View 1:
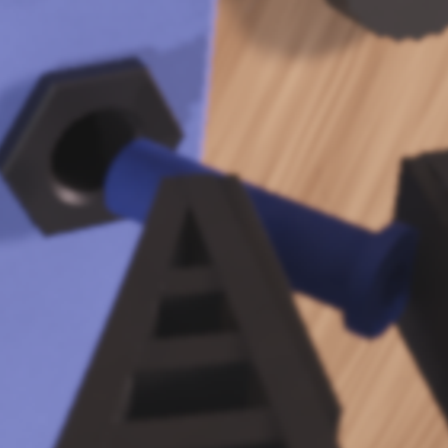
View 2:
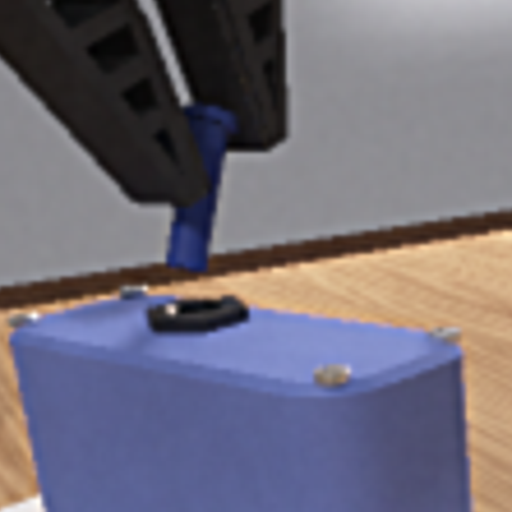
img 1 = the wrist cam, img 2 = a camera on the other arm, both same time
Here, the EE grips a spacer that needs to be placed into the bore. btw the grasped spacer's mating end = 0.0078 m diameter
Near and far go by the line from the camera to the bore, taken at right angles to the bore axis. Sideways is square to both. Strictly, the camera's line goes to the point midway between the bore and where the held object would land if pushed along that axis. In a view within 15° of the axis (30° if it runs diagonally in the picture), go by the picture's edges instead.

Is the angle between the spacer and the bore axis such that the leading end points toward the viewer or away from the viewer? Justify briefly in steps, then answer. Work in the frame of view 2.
If it were straight, the spacer would be seen about 80° from end-on
It's seen about 95° from end-on
Its tail end leans 95 - 80 = 15° away from the viewer, so its leading end points toward the viewer
Final answer: toward
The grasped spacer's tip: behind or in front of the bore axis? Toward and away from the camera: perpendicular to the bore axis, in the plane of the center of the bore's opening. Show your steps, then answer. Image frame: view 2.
View 2: leading end at [185, 268], bore at [196, 306]
View 1: leading end at [131, 176], bore at [97, 156]
Let g be the gap along the axis, d the offset away from view 2's camera, and s the offset to the right in view 2
s ≈ -0.9 mm
In view 2 it looks 7.3 mm out along the axis: 0.98 g + 0.2 d = 7.3
In view 1 it looks 0.9 mm across the axis (right is positive): 0.98 d + 0.22 s = 0.9
Solving: g = 7.2 mm, d = 1.1 mm
Final answer: behind
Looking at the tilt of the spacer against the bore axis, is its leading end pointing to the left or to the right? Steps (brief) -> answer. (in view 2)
Leading end at [185, 268]
20 mm back along its center line: [202, 162]
If it were straight, that would be at [170, 159]
The difference has a component of 32.3 px to the right
At about 5.4 px/mm, that's 32.3 / 5.4 = 6.0 mm
Its tail end leans asin(6.0 / 20) = 17° that way, so its leading end points to the left
Final answer: left
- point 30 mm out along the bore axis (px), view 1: [252, 314]
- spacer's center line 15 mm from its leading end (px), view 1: [258, 230]
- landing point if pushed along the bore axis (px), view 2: [190, 306]
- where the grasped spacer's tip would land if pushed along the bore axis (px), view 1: [98, 143]
